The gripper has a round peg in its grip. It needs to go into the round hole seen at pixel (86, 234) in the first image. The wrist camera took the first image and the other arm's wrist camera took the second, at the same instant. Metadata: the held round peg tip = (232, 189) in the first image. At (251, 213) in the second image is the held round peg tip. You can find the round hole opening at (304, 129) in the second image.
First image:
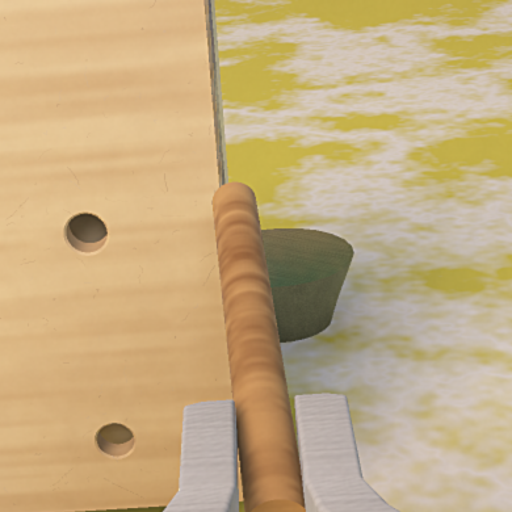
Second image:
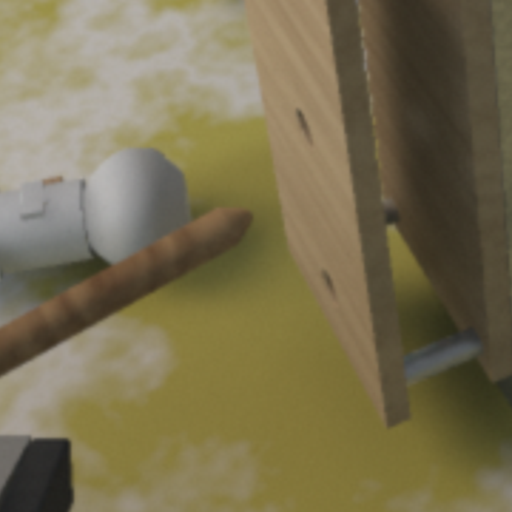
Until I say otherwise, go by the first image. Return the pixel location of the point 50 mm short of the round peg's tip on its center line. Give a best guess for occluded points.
(261, 405)
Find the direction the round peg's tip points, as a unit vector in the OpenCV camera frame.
[-0.03, -0.61, 0.80]
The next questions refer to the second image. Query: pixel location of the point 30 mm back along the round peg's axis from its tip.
(60, 318)
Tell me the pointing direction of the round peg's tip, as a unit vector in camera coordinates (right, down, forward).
[0.85, -0.45, 0.26]
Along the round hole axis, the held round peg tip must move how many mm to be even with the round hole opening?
16.4 mm
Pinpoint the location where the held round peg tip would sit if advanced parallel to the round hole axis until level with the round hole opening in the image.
(355, 173)
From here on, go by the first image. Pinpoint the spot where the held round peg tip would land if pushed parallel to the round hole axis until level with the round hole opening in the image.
(231, 154)
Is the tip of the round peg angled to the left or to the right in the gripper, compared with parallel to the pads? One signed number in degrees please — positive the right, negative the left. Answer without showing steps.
-2
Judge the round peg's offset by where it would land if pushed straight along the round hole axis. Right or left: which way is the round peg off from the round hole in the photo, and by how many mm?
Right, 20.8 mm
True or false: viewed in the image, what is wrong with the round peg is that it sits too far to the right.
True
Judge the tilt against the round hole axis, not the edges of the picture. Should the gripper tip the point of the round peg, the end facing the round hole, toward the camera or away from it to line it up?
Away from it
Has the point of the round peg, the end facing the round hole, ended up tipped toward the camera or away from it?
Toward the camera
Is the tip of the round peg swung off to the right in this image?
No.
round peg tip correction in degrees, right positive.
4
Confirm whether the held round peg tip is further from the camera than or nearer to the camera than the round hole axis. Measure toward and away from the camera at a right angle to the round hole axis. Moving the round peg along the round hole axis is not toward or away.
nearer
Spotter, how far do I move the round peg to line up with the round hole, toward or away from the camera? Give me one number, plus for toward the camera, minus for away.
-16.3 mm
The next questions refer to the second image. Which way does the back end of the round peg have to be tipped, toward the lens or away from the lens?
Toward the lens
